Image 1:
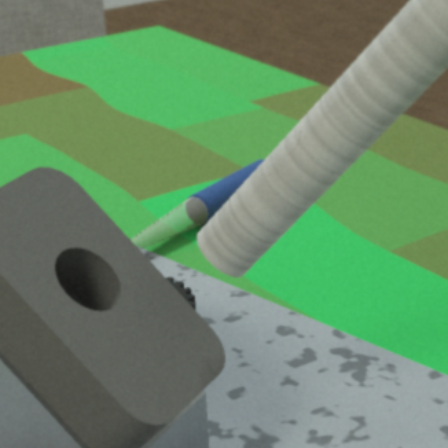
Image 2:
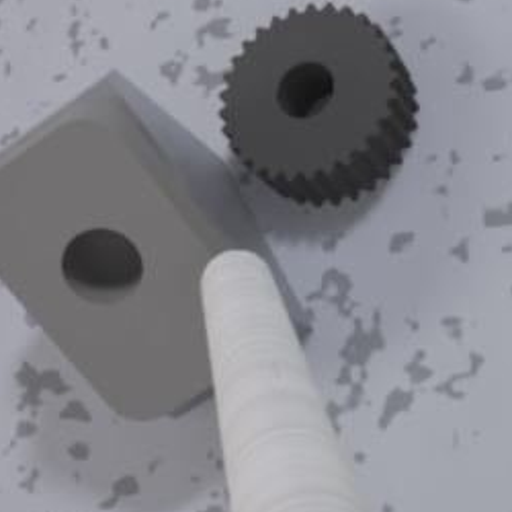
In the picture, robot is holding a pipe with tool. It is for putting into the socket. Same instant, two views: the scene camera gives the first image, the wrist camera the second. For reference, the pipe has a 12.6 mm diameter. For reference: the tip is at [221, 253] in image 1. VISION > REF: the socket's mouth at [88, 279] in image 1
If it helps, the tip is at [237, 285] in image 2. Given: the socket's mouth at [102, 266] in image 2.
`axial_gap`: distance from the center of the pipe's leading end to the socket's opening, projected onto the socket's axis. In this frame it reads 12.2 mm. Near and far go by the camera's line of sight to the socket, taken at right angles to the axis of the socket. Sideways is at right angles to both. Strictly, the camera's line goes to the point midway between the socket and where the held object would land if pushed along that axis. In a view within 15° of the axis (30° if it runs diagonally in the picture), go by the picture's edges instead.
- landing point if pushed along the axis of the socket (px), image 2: [239, 261]
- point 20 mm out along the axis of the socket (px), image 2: [84, 308]

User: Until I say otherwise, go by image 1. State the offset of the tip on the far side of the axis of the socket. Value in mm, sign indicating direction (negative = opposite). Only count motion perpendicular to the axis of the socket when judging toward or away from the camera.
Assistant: 19.6

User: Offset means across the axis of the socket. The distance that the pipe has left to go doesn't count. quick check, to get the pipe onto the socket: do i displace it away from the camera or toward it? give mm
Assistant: toward the camera, 19.6 mm
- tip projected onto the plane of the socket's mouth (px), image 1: [188, 286]
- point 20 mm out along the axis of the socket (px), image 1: [141, 217]
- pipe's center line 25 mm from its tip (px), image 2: [248, 329]

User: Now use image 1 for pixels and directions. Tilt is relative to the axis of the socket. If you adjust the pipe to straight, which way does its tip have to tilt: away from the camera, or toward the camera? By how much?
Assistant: Away from the camera, 8.2 degrees

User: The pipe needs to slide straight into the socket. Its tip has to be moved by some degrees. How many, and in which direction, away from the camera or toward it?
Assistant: 8.2 degrees, away from the camera.
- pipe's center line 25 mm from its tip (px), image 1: [303, 167]

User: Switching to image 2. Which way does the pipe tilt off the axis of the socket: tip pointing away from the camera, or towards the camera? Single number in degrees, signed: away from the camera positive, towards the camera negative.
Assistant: 7.3

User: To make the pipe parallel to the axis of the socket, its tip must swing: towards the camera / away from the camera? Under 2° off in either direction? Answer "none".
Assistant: towards

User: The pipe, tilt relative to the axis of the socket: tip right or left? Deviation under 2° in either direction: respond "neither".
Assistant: left

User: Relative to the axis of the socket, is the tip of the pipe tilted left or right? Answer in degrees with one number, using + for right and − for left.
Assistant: -3.8
